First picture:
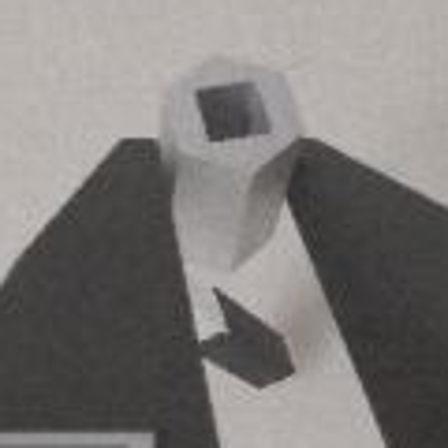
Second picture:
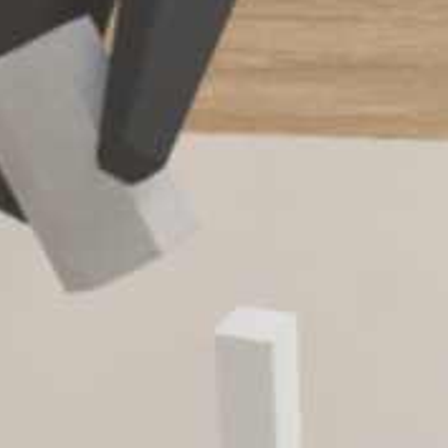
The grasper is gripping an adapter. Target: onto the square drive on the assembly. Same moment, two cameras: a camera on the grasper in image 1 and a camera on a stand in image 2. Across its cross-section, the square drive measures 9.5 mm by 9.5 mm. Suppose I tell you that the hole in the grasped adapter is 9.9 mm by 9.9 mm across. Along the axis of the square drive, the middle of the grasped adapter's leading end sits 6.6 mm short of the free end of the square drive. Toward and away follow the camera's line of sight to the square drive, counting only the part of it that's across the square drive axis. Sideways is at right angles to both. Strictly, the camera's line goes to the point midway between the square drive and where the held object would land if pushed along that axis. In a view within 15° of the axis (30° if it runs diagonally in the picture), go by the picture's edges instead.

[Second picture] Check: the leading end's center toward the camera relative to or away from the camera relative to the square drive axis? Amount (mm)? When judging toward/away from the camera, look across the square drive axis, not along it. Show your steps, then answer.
The second picture: leading end at [133, 261], square drive at [255, 323]
The first picture: leading end at [212, 221], square drive at [133, 273]
Let g be the gap along the axis, d the offset away from the second picture's camera, and s the offset to the right in the second picture
s ≈ -17.5 mm
In the second picture it looks 10.1 mm out along the axis: 0.89 g + 0.45 d + 0.01 s = 10.1
In the first picture it looks -7.1 mm out along the axis: 0.54 g - 0.82 d + 0.15 s = -7.1
Solving: g = 6.6 mm, d = 9.8 mm
Answer: away, 9.8 mm
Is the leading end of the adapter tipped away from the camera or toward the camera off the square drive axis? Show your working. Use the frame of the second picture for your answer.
If it were straight, the adapter would be seen about 65° from end-on
It's seen about 82° from end-on
Its tail end leans 82 - 65 = 17° away from the camera, so its leading end points toward the camera
Answer: toward
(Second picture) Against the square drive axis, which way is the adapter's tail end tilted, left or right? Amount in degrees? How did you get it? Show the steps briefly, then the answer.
Leading end at [133, 261]
30 mm back along its center line: [39, 83]
If it were straight, that would be at [122, 73]
The difference has a component of 85.1 px left
At about 6.9 px/mm, that's 85.1 / 6.9 = 12.3 mm
Its tail end leans asin(12.3 / 30) = 24° that way, so its leading end points right
Answer: left, 24°
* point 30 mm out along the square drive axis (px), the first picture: [51, 220]
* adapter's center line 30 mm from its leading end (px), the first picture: [229, 131]
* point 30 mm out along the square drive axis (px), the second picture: [247, 135]
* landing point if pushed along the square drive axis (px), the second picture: [135, 301]
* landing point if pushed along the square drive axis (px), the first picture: [226, 233]
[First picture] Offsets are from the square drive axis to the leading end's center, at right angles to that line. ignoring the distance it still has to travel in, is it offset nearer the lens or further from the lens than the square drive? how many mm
nearer the lens, 11.4 mm
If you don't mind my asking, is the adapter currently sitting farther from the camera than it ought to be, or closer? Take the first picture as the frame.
closer
